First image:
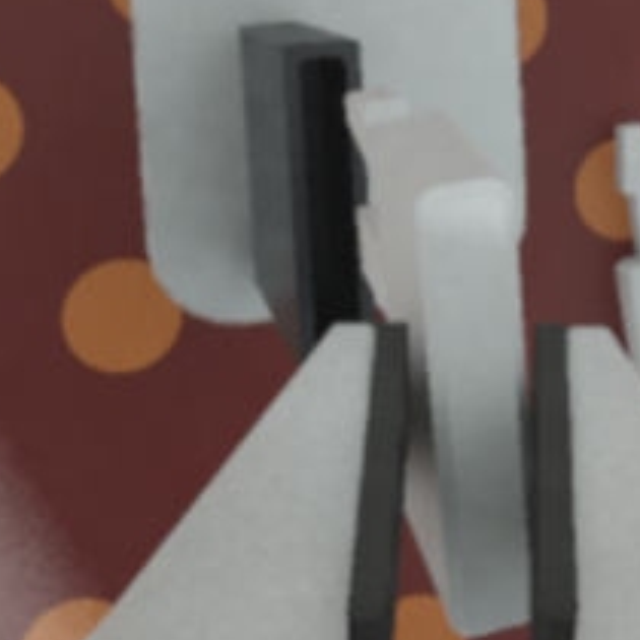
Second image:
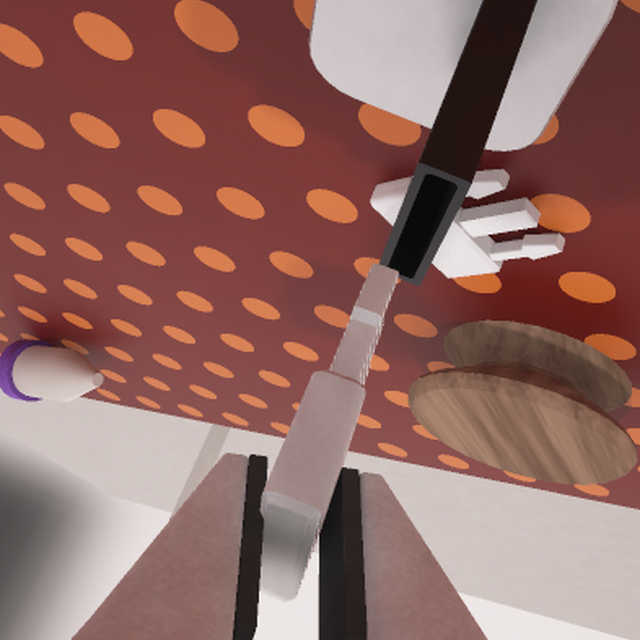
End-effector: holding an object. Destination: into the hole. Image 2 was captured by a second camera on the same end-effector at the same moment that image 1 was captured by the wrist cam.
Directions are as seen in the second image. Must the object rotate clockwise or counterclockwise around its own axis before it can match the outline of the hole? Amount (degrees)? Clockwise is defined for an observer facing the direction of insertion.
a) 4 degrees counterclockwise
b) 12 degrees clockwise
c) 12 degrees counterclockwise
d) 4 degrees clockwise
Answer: d
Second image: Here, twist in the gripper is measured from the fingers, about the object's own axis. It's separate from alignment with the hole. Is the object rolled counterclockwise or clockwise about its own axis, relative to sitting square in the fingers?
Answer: Counterclockwise
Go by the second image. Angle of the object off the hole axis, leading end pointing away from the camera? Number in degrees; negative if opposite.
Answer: 10
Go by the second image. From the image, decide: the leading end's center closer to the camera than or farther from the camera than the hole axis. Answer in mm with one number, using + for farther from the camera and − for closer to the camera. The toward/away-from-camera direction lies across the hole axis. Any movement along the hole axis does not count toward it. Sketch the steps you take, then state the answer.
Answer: The second image: leading end at (370, 322), hole at (418, 231)
The first image: leading end at (380, 233), hole at (331, 210)
Let g be the gap along the axis, d the offset away from the second image's camera, and s the offset to the right in the second image
s ≈ -2.0 mm
In the second image it looks 15.5 mm out along the axis: 0.86 g + 0.51 d = 15.5
In the first image it looks 4.8 mm out along the axis: 0.22 g - 0.78 d - 0.59 s = 4.8
Solving: g = 17.8 mm, d = 0.4 mm
Answer: 0.4
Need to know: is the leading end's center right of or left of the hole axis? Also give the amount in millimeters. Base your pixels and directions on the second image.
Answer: Left, 2.0 mm
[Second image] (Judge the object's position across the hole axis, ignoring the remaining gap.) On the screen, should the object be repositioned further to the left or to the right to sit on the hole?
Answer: It should be repositioned further to the right.
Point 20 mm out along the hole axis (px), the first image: (364, 245)
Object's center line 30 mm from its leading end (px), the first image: (456, 370)
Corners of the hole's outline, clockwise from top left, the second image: (426, 171), (459, 184), (412, 279), (386, 269)
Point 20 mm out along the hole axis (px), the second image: (377, 338)
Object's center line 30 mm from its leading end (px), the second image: (301, 498)
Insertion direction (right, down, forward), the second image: [0.33, -0.84, 0.44]
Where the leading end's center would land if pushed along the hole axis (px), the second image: (406, 228)
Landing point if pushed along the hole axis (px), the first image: (349, 204)
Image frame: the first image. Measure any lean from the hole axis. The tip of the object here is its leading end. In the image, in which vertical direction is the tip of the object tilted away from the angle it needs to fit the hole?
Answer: Up
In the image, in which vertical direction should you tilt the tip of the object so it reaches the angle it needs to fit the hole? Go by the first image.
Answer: Down
